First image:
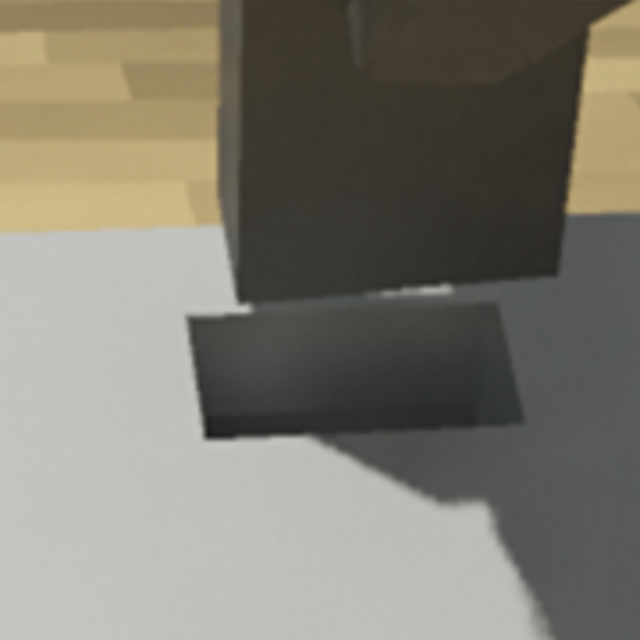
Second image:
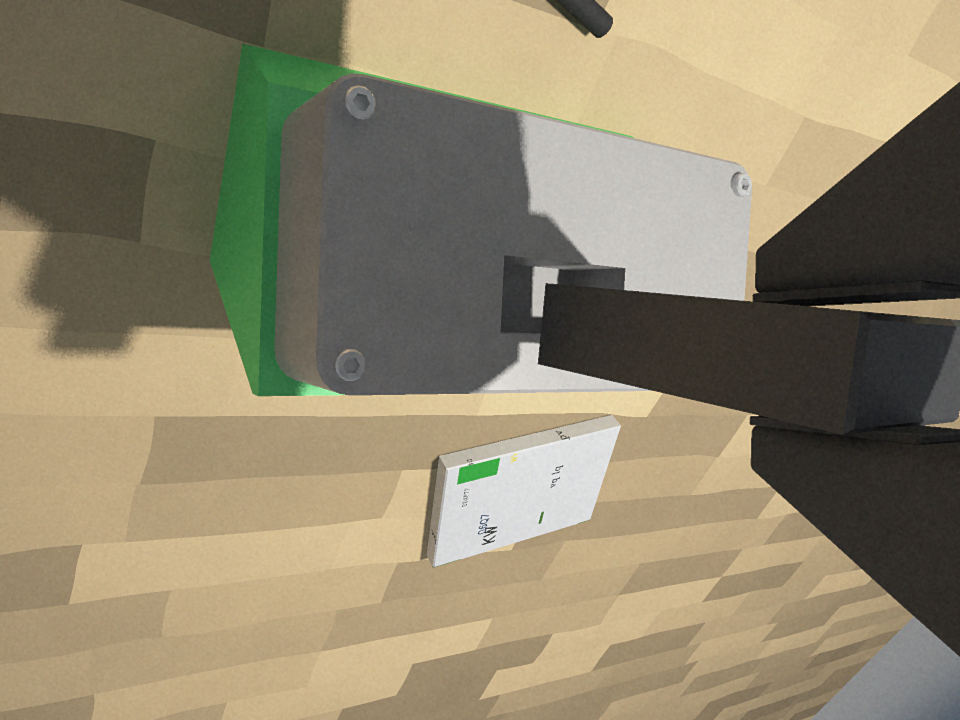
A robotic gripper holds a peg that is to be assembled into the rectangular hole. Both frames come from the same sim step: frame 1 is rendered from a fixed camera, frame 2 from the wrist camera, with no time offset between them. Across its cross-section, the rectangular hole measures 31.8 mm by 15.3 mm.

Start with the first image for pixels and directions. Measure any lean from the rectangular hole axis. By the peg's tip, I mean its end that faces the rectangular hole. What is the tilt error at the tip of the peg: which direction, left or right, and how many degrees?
Right, 5°
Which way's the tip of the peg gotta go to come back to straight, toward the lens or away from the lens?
Away
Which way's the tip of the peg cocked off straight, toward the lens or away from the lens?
Toward
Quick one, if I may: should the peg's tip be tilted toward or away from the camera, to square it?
Away
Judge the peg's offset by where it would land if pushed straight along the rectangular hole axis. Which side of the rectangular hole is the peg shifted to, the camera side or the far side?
The far side, 6 mm.
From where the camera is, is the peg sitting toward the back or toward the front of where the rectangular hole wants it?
back
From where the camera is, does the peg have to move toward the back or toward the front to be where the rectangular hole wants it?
front
